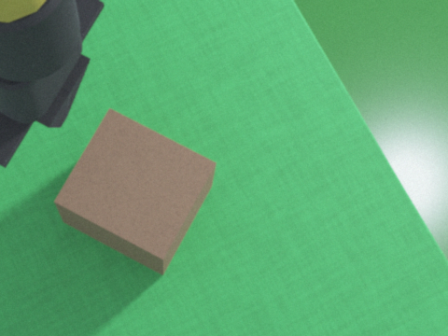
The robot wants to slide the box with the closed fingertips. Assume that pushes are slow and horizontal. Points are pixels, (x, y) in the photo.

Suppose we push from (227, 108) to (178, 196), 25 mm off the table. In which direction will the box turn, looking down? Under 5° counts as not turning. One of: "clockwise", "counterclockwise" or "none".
clockwise
